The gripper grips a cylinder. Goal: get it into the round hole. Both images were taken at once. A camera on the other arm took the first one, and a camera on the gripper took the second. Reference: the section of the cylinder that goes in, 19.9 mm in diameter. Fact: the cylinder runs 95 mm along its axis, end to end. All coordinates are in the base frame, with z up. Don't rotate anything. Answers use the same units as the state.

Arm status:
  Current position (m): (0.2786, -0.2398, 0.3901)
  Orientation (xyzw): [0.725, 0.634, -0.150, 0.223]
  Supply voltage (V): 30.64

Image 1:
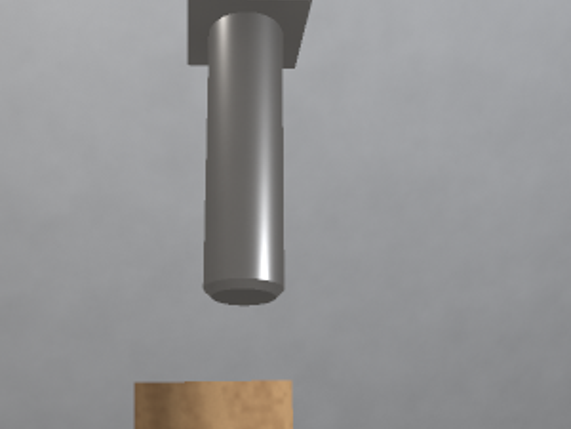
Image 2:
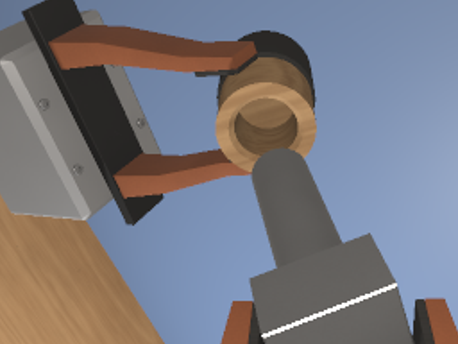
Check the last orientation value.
[0.725, 0.634, -0.150, 0.223]
